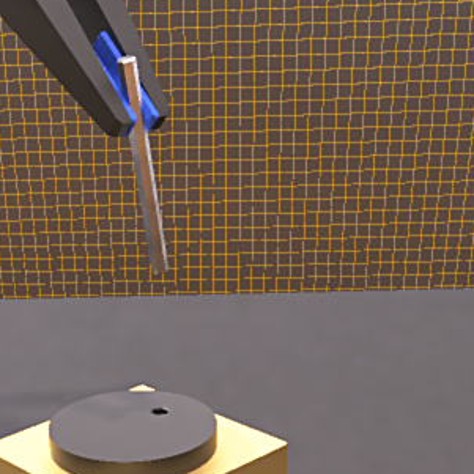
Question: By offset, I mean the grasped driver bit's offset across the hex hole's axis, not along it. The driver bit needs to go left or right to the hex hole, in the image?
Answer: Left

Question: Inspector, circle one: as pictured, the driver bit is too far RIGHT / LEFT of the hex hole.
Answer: Right

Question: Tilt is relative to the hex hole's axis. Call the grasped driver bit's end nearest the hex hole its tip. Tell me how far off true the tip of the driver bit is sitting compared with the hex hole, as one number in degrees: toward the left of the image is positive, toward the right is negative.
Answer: -7°

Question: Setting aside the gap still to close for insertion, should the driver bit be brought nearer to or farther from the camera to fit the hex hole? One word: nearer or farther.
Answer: farther

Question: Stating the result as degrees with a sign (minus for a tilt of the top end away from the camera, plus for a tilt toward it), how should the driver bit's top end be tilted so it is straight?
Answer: -7°

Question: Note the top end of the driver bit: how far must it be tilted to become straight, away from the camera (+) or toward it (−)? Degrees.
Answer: 7°
